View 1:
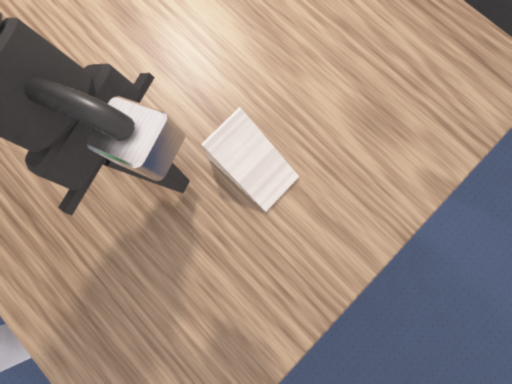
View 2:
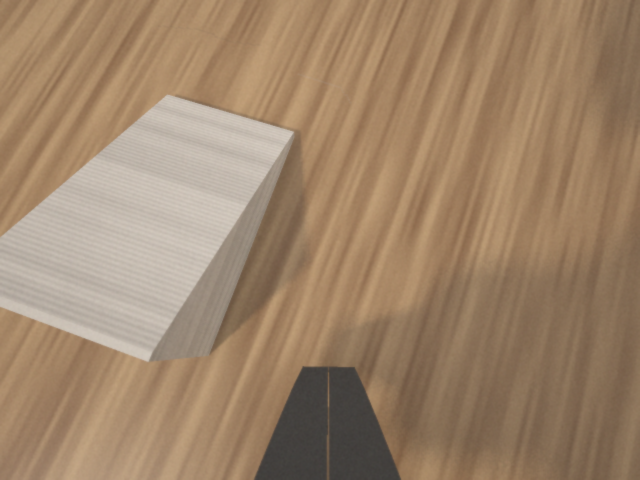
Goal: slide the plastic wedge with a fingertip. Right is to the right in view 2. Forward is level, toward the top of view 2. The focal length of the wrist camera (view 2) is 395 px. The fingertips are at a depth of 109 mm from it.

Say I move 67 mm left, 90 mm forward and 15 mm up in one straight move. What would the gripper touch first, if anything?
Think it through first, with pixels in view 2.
Path of the gripper's tip: (328, 372) to (102, 60)
Height above the table: 13 mm to 28 mm
After 37 mm, a finger hits the plastic wedge at (206, 263).
Answer: The plastic wedge

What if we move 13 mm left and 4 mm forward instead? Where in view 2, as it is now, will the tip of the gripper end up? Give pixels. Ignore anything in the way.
(280, 356)
